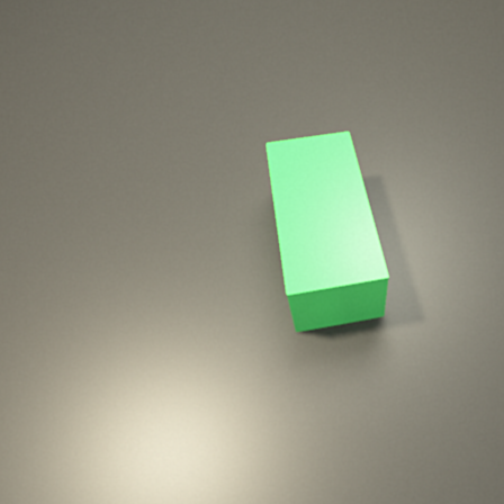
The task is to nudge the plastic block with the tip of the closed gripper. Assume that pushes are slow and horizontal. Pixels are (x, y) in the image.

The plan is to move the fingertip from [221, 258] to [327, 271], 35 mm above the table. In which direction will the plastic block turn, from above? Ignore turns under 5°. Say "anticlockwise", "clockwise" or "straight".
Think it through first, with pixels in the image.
In the image, it goes mostly right.
The center of mass is at [323, 227]. Projected to the push's height, it's at [322, 219].
The push's line passes below the center of mass.
Pushing right, below the center of mass, turns it counterclockwise.
Answer: anticlockwise
